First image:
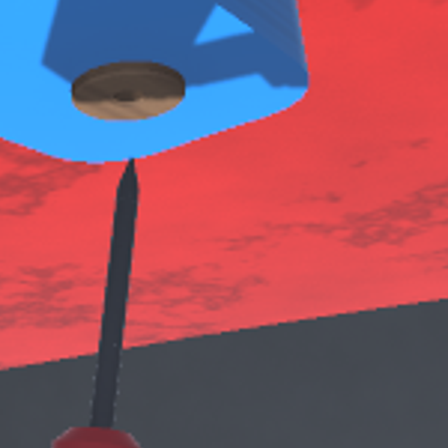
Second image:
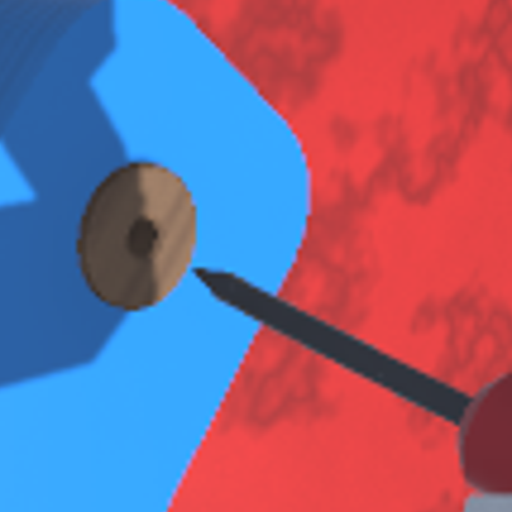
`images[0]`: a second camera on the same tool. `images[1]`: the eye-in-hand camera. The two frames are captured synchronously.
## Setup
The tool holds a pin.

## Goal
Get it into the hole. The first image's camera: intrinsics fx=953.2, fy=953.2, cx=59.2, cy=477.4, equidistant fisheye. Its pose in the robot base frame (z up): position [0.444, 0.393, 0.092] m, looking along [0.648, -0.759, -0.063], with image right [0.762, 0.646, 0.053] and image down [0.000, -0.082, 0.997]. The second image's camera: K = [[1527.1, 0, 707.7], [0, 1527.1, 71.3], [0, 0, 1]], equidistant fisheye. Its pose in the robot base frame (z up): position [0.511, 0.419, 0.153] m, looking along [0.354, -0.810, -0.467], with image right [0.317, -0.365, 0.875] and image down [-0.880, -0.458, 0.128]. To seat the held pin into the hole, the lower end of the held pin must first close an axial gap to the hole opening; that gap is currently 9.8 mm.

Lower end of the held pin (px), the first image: [131, 157]
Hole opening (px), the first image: [128, 98]
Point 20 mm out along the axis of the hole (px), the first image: [140, 235]
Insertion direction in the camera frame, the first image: [-0.05, -1.00, 0.06]
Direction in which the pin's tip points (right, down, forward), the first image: [0.12, -0.99, 0.06]
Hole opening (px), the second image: [145, 238]
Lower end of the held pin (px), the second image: [193, 269]
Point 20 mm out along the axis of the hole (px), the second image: [280, 279]
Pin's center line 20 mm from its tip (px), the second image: [341, 348]
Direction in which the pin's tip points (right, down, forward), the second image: [-0.86, -0.29, 0.42]
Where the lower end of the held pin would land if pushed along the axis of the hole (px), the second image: [131, 249]
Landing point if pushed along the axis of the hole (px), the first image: [126, 92]
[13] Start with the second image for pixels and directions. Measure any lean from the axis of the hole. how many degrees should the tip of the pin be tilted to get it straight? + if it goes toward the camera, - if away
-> -5°
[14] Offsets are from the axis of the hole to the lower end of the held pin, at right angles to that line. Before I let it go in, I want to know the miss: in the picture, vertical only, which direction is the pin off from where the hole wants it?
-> Down
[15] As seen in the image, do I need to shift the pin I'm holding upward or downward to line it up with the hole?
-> upward
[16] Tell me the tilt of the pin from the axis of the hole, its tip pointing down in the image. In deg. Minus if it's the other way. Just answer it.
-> -9
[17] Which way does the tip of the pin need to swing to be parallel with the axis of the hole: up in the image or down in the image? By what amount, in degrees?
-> Down, 9 degrees
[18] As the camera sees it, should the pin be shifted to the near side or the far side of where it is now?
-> the far side
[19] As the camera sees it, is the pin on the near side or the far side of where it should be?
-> the near side
